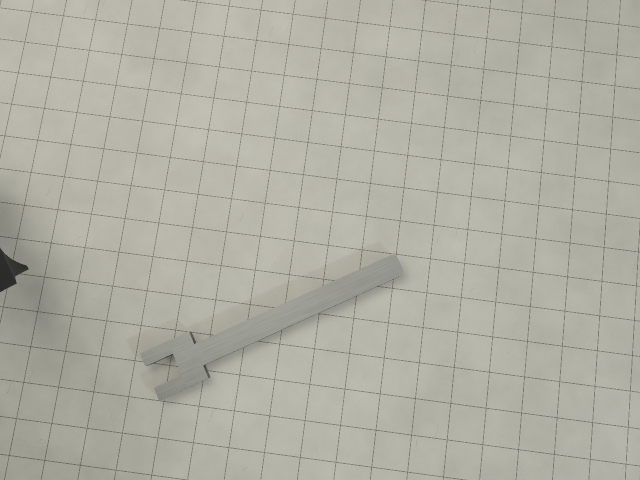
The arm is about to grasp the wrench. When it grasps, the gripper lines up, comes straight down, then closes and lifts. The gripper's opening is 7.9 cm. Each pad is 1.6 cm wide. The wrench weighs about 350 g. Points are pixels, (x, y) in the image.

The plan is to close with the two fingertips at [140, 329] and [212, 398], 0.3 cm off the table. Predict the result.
It swings in the fingers, since they grip too far from its center of mass.
